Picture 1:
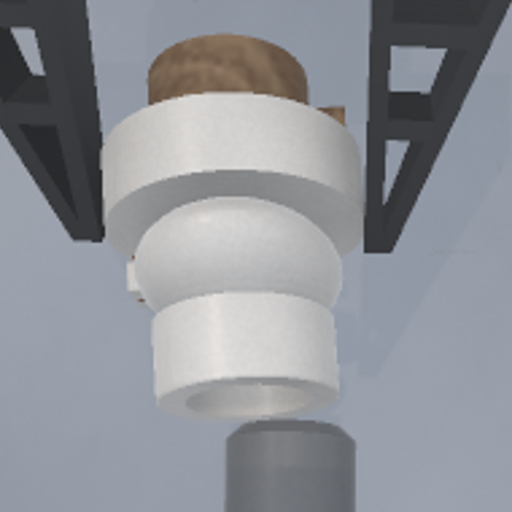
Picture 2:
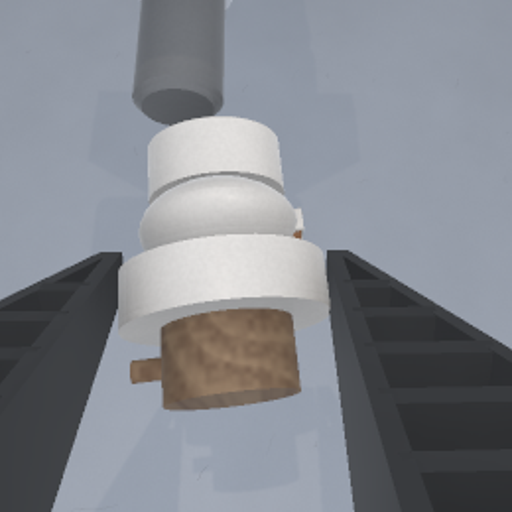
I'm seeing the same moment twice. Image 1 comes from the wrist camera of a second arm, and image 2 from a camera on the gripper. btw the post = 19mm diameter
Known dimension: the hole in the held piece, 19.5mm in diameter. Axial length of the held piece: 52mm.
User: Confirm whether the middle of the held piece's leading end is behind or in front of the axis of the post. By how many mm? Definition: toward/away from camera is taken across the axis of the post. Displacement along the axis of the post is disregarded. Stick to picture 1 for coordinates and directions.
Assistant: Behind, 8 mm
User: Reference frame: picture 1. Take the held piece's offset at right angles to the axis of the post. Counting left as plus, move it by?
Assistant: -6 mm
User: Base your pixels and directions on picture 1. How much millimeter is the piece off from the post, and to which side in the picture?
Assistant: 6 mm to the left
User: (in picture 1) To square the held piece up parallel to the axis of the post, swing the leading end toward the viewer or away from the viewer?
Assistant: Away
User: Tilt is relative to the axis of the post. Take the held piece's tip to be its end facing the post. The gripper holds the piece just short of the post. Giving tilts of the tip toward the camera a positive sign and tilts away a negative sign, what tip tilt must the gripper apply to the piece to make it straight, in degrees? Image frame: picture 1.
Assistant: -3°
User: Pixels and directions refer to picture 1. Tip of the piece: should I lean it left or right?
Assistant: Left.
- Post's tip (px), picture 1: (291, 428)
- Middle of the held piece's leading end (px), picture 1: (249, 401)
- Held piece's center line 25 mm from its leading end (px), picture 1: (239, 246)
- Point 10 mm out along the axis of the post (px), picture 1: (292, 361)
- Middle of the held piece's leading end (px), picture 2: (213, 147)
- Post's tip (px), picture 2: (177, 108)
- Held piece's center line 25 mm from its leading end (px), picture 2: (222, 258)
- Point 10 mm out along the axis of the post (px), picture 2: (175, 150)
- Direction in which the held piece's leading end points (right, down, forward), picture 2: [-0.12, -0.90, 0.43]
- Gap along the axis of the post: 5 mm
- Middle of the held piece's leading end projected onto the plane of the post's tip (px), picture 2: (214, 125)
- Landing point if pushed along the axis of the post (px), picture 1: (248, 436)
